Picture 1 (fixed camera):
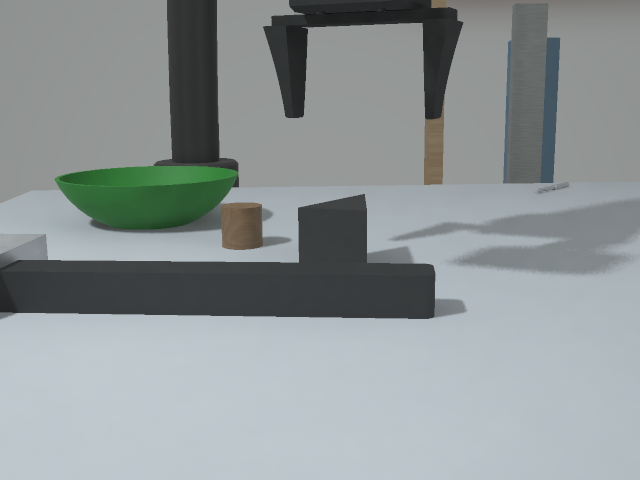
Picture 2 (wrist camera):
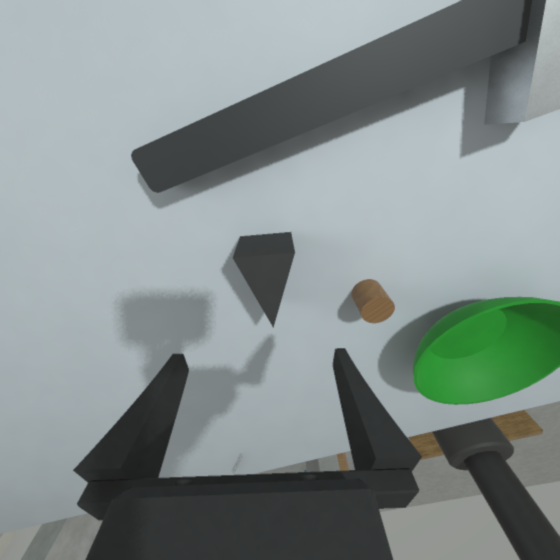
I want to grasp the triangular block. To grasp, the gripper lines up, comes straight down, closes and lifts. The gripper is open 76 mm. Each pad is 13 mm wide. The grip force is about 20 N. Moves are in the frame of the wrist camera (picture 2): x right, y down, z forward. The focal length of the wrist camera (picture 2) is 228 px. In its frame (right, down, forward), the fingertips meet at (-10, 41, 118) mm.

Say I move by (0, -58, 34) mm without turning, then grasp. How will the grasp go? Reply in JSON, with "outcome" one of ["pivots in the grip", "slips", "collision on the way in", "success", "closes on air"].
{"outcome": "success"}

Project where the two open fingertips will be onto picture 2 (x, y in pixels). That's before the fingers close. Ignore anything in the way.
(206, 255) and (321, 252)

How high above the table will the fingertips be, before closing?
22 mm
